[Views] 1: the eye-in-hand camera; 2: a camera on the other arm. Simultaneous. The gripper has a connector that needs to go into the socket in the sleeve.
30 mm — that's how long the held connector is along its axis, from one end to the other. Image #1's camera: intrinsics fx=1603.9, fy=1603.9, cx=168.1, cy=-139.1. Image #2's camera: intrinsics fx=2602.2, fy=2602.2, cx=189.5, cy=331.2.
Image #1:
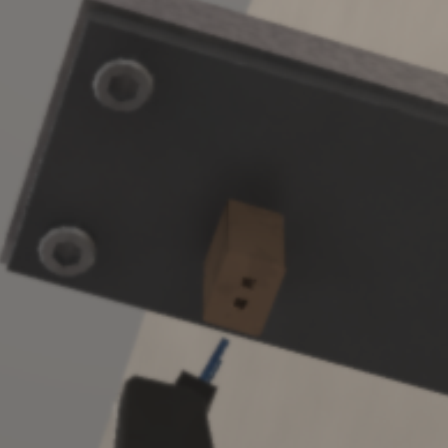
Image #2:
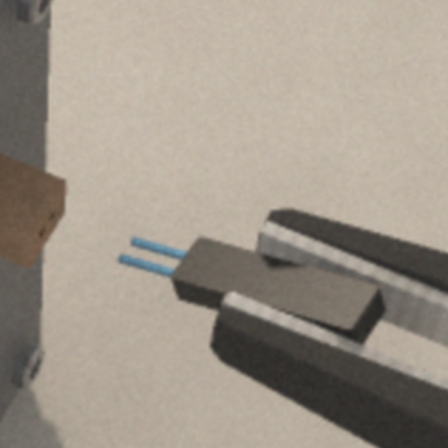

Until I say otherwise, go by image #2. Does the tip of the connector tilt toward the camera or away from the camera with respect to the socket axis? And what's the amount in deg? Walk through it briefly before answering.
If it were straight, the connector would be seen about 77° from end-on
It's seen about 58° from end-on
Its rear end leans 77 - 58 = 19° toward the camera, so its tip points away from the camera
Answer: Away, 19°
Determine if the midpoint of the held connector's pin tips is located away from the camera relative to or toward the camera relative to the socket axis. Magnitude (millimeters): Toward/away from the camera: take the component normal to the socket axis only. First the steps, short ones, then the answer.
Image #2: tip at (126, 249), socket at (47, 224)
Image #1: tip at (221, 351), socket at (243, 294)
Let g be the gap along the axis, d the offset away from image #2's camera, and s the offset downward in image #2
s ≈ -0.7 mm
In image #2 it looks 8.6 mm out along the axis: 0.97 g + 0.25 d = 8.6
In image #1 it looks -2.2 mm across the axis (right is positive): 0.97 d + 0.26 s = -2.2
Solving: g = 9.4 mm, d = -2.1 mm
Answer: Toward, 2.1 mm
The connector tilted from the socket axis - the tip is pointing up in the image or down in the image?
Down
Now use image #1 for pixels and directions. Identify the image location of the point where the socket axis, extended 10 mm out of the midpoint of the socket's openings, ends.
(244, 356)
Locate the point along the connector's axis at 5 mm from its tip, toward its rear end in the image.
(203, 383)
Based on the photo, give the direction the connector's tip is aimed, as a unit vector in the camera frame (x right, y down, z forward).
[0.37, -0.32, 0.87]
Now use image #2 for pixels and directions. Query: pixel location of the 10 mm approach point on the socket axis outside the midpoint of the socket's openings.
(132, 259)
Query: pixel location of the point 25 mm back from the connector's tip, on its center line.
(329, 308)
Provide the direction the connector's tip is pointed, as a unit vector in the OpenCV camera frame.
[-0.83, -0.25, 0.50]
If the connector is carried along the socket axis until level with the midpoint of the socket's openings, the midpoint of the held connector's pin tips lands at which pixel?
(45, 216)
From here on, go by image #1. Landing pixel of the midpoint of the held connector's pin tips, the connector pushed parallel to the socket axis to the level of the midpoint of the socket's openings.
(222, 293)
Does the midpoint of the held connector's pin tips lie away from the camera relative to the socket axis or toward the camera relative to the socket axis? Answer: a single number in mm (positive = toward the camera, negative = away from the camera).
0.1
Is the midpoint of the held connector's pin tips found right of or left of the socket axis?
Left
